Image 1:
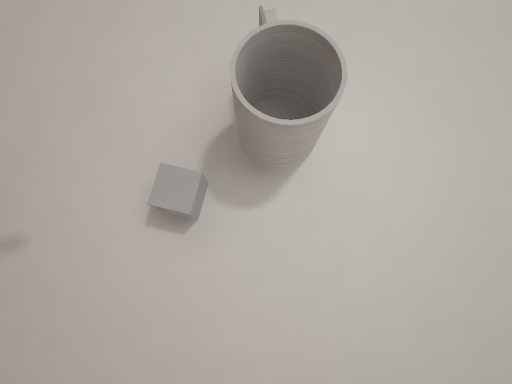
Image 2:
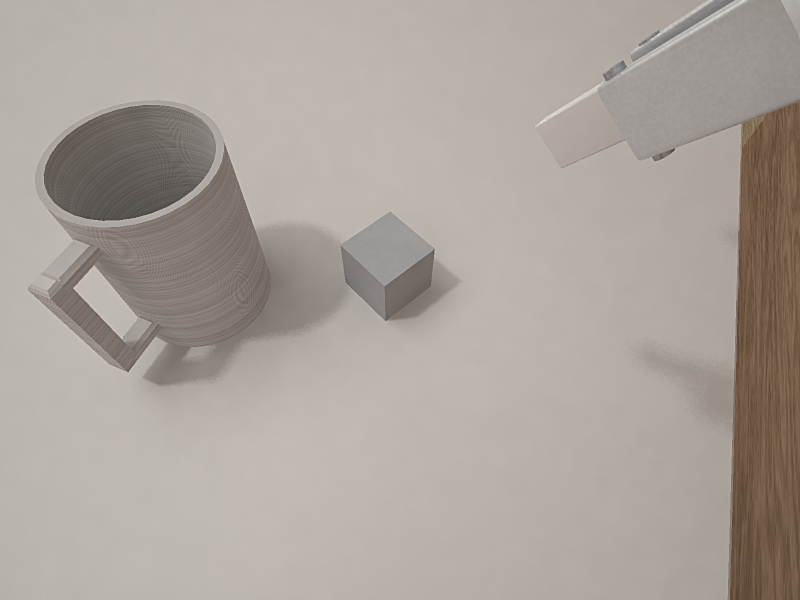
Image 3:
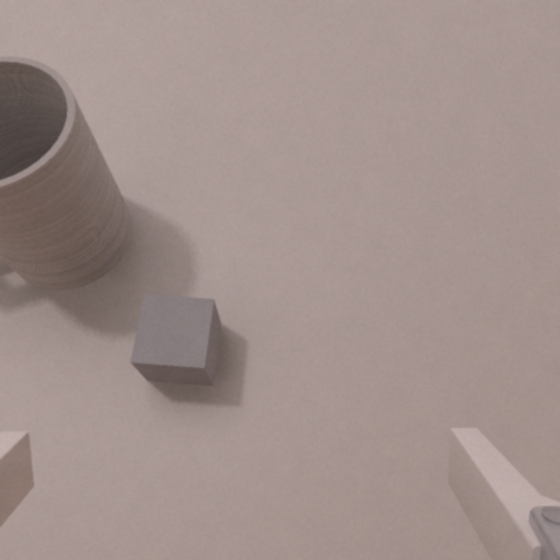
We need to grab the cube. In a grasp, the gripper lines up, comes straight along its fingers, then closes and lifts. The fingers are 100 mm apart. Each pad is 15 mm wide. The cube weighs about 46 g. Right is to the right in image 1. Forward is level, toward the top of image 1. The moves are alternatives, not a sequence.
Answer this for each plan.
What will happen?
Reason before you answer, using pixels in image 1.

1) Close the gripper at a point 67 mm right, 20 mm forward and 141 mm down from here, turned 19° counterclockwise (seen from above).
Open fingertips: (155, 153) and (168, 263)
Their height above the table: 20 mm
Way in: clear.
The fingers overlap it by 18 mm from their tips.
They meet a corner or a slope.
That's too steep for friction to hold.
Answer: It slips out as the fingers close.

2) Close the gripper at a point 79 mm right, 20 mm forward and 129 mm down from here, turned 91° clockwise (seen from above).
Open fingertips: (114, 194) and (230, 214)
Their height above the table: 31 mm
Way in: a finger hits the mug at (252, 111).
Answer: A finger hits the mug on the way in.

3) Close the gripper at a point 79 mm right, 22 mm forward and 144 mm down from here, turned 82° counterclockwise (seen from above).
Open fingertips: (124, 189) and (229, 221)
Their height above the table: 17 mm
Way in: clear.
The fingers overlap it by 21 mm from their tips.
Width at the pads: 36 mm
Once gripped, the pads press on it head-on.
Weight: about 46 g
Center of mass: (180, 192)
The pads can hold that.
Answer: It's held firmly, and lifts cleanly.

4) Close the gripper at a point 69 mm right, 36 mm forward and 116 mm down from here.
Open fingertips: (142, 243) and (169, 126)
Their height above the table: 44 mm
Way in: clear.
Between the pads: nothing. They close 4 mm short of it.
Answer: The fingers miss it, and close on air.
